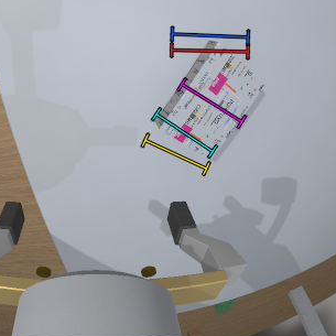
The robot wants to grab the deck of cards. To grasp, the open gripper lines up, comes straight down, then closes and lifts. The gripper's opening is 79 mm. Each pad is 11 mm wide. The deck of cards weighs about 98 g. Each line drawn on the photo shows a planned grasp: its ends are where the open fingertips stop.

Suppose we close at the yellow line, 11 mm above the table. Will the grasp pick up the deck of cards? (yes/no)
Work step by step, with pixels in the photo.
Open fingertips: (145, 140) and (206, 168)
Way in: clear.
Between the pads: nothing. They close 7 mm to the side of it.
Answer: no
